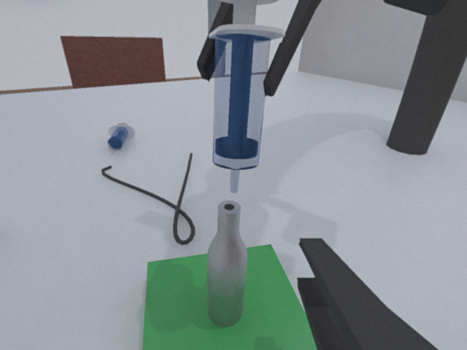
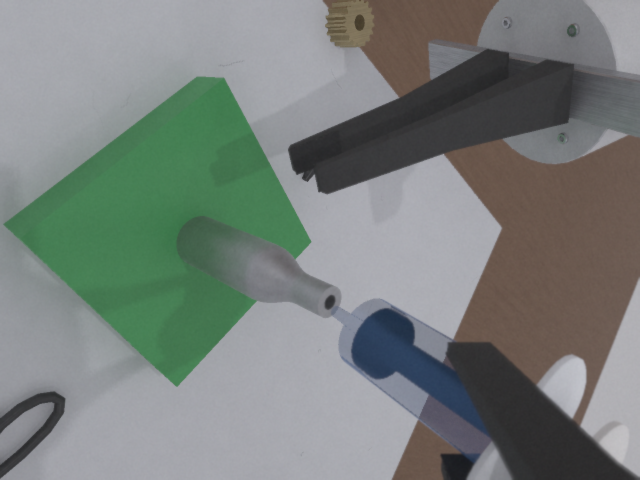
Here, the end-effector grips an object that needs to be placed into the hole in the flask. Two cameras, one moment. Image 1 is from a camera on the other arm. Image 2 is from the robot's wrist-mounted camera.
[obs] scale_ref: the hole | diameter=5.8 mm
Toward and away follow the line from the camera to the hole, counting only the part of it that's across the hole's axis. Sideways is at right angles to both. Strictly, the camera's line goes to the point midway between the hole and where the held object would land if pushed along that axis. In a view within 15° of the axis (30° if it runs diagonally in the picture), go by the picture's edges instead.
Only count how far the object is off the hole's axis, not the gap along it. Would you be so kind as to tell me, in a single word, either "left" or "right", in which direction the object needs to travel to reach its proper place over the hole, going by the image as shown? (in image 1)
left

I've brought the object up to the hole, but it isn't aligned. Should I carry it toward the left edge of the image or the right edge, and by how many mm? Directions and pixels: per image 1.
The left edge, 2.1 mm

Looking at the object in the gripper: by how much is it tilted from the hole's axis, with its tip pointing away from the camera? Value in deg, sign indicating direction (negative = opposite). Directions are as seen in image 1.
-8.0

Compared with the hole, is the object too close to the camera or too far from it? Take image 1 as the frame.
Too far
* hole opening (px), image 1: [229, 206]
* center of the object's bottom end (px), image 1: [233, 191]
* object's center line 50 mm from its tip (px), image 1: [239, 94]
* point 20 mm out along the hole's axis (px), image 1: [230, 174]
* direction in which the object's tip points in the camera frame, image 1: [-0.05, 0.93, 0.37]
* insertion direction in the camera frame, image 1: [-0.04, 0.87, 0.49]
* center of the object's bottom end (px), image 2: [335, 311]
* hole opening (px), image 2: [329, 302]
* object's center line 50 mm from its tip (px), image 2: [447, 386]
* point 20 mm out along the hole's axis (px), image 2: [371, 322]
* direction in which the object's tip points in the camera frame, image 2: [-0.59, -0.31, 0.75]
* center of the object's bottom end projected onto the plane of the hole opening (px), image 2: [320, 304]
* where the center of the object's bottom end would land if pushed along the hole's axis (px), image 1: [233, 202]

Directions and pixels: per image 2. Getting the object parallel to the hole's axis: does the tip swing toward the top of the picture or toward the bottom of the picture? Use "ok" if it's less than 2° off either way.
down

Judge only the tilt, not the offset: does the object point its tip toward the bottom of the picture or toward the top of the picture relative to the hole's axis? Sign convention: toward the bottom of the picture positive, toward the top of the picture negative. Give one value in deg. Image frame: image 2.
-5.9
